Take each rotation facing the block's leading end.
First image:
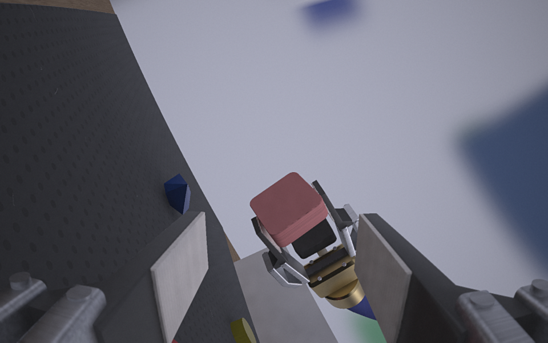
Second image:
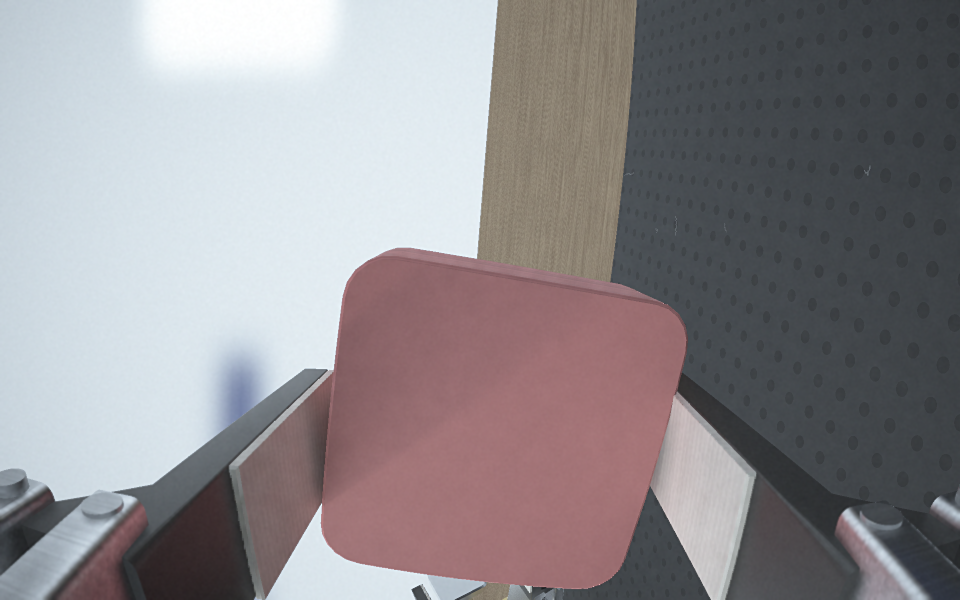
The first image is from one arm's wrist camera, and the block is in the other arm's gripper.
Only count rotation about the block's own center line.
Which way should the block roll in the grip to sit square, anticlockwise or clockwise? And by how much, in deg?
clockwise, 10 degrees
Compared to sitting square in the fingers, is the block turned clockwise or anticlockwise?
anticlockwise
